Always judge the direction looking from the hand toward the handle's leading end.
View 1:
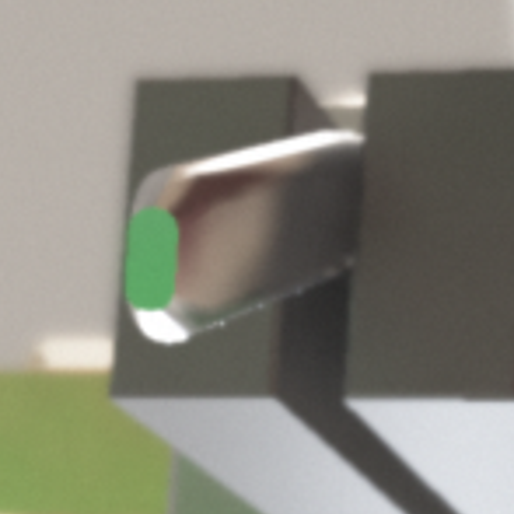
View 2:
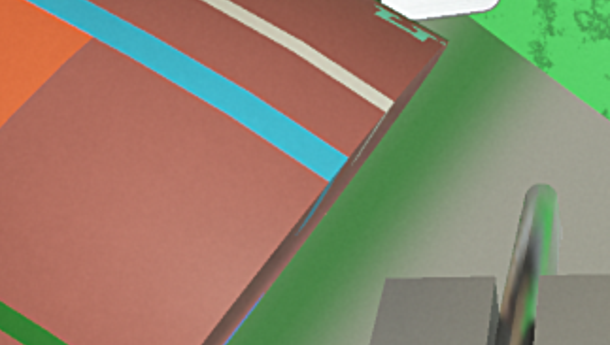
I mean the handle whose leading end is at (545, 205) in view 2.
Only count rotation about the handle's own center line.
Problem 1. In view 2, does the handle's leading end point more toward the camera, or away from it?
Away
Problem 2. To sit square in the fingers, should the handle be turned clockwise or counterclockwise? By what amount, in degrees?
Clockwise, 5°
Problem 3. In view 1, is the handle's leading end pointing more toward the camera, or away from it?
Toward
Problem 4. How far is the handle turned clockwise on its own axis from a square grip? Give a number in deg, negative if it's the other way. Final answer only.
-5
